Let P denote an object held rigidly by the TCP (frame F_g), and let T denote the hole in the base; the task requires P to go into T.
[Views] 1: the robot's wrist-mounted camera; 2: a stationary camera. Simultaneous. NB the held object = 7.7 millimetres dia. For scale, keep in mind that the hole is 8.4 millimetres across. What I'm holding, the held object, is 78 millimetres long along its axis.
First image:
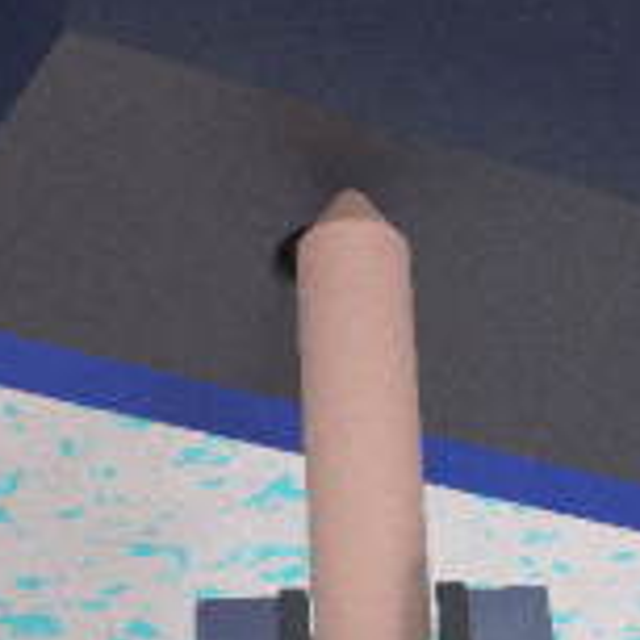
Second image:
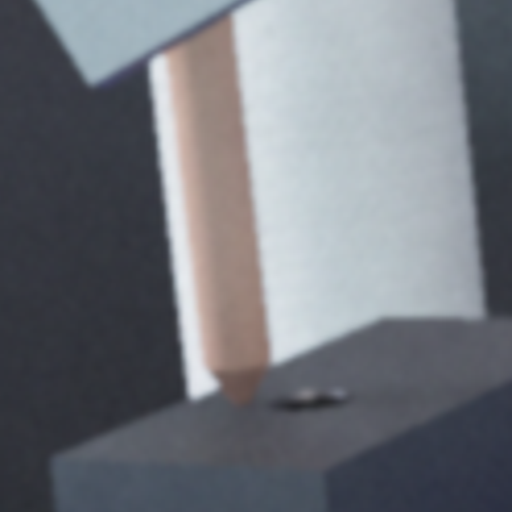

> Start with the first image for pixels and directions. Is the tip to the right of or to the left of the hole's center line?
Right
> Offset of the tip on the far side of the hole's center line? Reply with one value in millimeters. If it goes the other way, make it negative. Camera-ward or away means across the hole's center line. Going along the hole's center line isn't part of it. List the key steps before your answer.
The first image: tip at (349, 198), hole at (335, 260)
The second image: tip at (242, 402), hole at (311, 400)
Let g be the gap along the axis, d the offset away from the first image's camera, and s the offset to the right in the first image
s ≈ 1.4 mm
In the first image it looks -4.1 mm out along the axis: 0.82 g + 0.58 d = -4.1
In the second image it looks -7.3 mm across the axis (right is positive): 1.0 d + 0.01 s = -7.3
Solving: g = 0.2 mm, d = -7.3 mm
Final answer: -7.3
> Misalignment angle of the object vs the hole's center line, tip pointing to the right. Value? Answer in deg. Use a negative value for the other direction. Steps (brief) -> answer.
Tip at (349, 198)
30 mm back along its center line: (369, 577)
If it were straight, that would be at (387, 579)
The difference has a component of 17.5 px to the left
At about 15.61 px/mm, that's 17.5 / 15.61 = 1.1 mm
Its tail end leans asin(1.1 / 30) = 2° that way, so its tip points to the right
Final answer: +2
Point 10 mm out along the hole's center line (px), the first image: (346, 378)
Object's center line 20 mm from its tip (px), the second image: (220, 218)
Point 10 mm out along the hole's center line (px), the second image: (302, 308)
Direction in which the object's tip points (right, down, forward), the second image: [0.08, 0.96, 0.26]
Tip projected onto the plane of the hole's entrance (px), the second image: (242, 404)
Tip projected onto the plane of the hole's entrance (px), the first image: (349, 196)
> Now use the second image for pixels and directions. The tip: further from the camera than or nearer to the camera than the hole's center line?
Further
